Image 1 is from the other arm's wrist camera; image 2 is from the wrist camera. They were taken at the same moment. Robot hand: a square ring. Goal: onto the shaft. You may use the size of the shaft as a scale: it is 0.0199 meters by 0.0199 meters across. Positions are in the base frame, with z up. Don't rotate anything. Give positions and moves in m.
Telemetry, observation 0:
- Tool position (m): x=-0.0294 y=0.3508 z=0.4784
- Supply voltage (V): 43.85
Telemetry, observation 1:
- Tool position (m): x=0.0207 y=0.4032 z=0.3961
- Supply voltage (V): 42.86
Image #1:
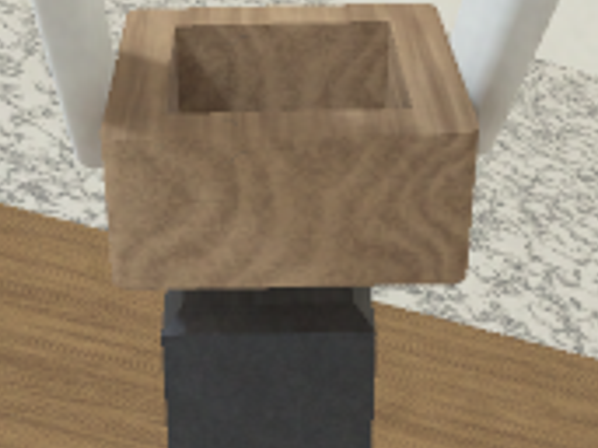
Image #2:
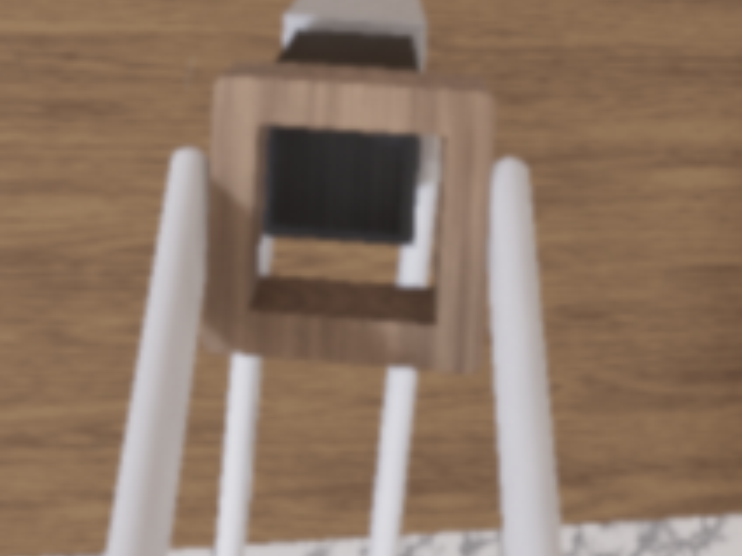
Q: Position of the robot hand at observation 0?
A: x=-0.0294 y=0.3508 z=0.4784

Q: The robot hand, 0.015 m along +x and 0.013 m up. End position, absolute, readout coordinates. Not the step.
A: x=0.0357 y=0.4032 z=0.4091
